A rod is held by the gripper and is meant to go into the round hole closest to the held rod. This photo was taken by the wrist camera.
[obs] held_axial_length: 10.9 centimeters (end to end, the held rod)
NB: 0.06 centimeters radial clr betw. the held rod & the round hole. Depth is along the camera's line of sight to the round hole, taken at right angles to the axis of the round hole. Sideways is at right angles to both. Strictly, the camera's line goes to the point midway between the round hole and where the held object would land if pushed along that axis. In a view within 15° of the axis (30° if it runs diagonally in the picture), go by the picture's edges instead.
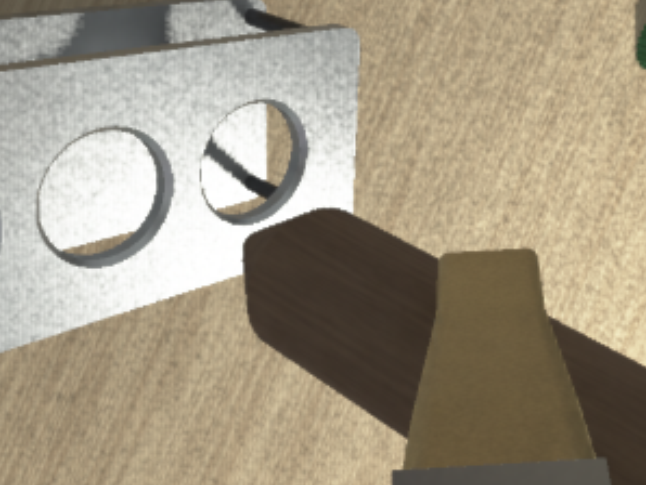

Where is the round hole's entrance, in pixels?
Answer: (108, 198)
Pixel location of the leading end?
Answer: (255, 245)
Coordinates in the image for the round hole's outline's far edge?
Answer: (157, 224)
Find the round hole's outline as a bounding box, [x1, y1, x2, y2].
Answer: [42, 132, 168, 261]
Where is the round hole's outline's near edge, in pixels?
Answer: (54, 169)
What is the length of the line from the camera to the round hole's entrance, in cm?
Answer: 24.4 cm
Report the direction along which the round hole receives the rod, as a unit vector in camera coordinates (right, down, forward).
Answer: [-0.76, -0.34, 0.55]
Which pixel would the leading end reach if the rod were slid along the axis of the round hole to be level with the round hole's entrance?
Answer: (122, 174)
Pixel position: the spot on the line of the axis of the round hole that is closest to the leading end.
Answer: (239, 273)
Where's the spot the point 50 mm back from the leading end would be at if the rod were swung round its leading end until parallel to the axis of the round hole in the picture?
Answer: (437, 344)
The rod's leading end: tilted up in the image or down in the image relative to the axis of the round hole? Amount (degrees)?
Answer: up, 2 deg
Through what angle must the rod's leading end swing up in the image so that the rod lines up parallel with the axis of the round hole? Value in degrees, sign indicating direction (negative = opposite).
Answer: -2
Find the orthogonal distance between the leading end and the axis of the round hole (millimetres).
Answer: 6.2 mm
